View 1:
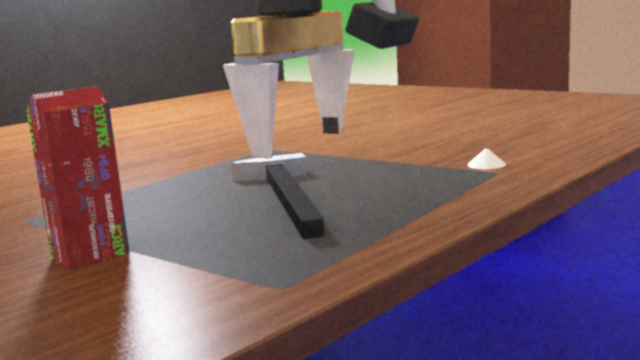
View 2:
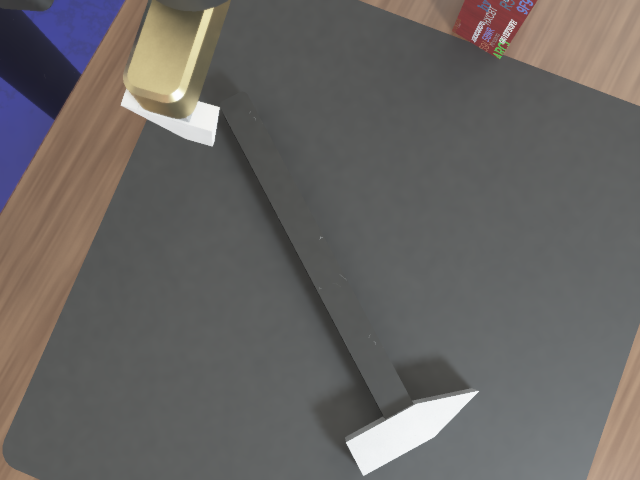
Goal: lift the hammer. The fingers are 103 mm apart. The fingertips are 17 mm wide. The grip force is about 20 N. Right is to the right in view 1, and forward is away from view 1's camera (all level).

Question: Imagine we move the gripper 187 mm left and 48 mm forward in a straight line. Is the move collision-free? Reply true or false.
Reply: false
